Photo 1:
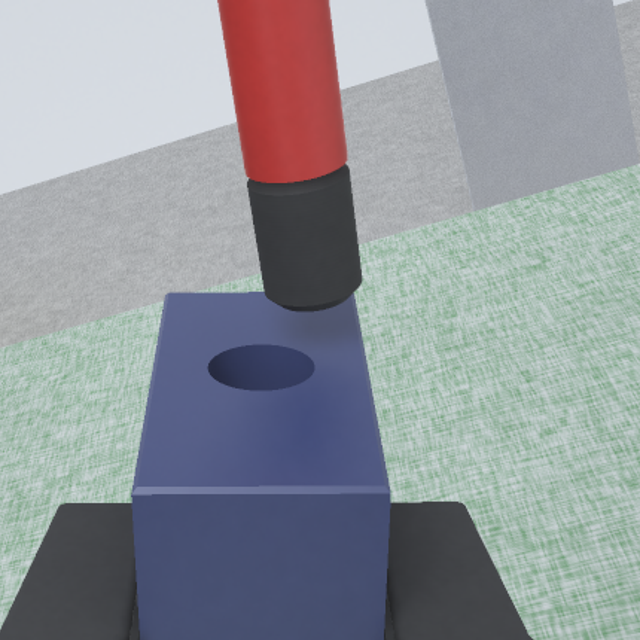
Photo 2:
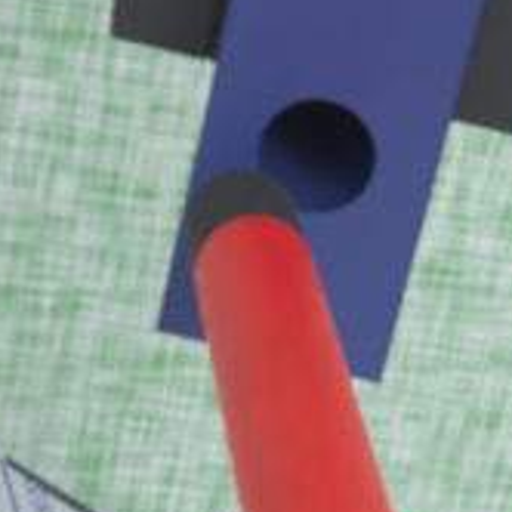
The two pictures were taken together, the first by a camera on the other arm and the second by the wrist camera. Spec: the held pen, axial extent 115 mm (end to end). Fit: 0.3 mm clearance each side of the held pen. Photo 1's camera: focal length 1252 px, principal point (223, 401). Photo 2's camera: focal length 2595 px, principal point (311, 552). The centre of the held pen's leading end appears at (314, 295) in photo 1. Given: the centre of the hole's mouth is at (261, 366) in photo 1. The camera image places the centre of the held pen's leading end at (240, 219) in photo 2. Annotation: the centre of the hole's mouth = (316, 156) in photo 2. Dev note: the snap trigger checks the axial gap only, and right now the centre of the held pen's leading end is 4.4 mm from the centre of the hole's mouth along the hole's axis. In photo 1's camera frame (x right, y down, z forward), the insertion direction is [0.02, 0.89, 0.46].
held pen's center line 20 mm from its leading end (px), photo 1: (281, 57)
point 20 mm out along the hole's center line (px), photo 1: (259, 125)
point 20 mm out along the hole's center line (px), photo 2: (305, 248)
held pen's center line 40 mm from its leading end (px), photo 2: (297, 439)
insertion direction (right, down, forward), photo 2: [0.04, -0.44, 0.90]
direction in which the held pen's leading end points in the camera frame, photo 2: [-0.11, -0.44, 0.89]
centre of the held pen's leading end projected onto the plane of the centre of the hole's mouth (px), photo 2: (243, 199)
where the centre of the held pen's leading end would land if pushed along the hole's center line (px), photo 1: (313, 343)

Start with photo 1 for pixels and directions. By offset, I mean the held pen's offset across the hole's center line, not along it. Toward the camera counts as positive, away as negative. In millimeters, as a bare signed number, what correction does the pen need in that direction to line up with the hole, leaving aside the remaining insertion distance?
4.6

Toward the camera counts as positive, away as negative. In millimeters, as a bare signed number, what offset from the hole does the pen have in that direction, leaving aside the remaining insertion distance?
-4.6

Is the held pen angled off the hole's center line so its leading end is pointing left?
no

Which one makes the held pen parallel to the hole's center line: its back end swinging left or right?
right

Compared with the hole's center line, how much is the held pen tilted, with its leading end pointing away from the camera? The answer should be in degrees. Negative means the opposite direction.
2

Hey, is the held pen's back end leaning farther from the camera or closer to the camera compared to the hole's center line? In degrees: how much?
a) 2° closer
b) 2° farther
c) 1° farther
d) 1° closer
a

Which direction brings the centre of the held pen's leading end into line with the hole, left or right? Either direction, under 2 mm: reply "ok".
left
